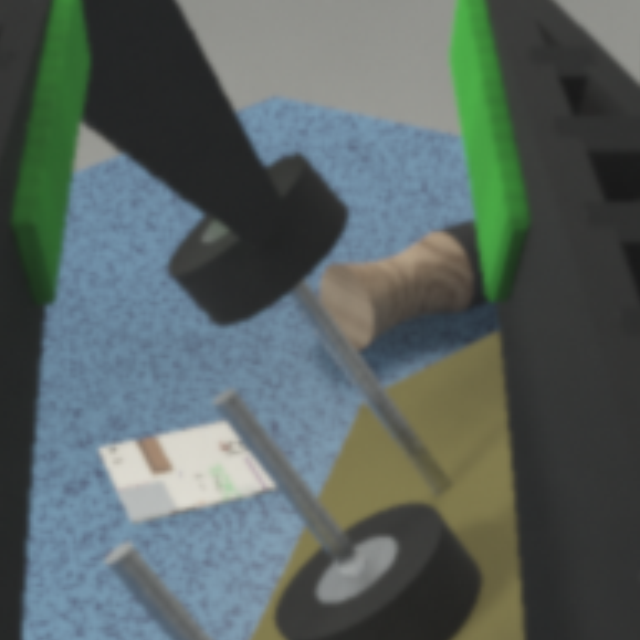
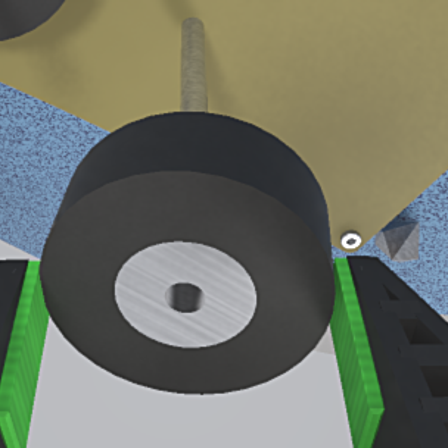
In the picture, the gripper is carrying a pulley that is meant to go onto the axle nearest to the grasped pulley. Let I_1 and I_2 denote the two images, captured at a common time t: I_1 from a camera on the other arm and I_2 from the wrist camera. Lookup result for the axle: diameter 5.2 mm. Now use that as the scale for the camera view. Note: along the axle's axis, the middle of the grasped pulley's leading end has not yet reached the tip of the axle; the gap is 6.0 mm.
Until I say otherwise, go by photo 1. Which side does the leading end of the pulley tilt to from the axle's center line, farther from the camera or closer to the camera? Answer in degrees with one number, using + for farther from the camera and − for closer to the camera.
6
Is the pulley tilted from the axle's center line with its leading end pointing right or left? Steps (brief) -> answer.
Leading end at [281, 265]
10 mm back along its center line: [253, 234]
If it were straight, that would be at [256, 230]
The difference has a component of 4.0 px left
At about 4.39 px/mm, that's 4.0 / 4.39 = 0.9 mm
Its tail end leans asin(0.9 / 10) = 5° that way, so its leading end points right
Final answer: right
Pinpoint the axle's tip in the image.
[296, 286]
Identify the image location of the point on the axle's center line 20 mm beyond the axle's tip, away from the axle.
[246, 216]
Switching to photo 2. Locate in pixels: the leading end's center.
[195, 226]
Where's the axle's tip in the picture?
[195, 201]
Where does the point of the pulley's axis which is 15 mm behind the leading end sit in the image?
[186, 290]
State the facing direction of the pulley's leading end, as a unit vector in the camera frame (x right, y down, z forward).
[0.11, -0.72, 0.68]
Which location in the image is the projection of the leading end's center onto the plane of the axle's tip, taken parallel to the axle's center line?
[195, 201]
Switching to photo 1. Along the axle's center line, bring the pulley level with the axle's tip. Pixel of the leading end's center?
[296, 286]
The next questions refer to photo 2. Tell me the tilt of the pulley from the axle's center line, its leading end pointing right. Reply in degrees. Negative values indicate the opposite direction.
5
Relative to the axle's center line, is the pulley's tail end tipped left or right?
left
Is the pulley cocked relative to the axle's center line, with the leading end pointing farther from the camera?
yes
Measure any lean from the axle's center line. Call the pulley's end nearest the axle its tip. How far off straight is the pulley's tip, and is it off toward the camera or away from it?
6°, away from the camera
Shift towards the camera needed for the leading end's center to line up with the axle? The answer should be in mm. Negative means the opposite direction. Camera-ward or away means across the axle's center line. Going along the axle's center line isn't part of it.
0.0
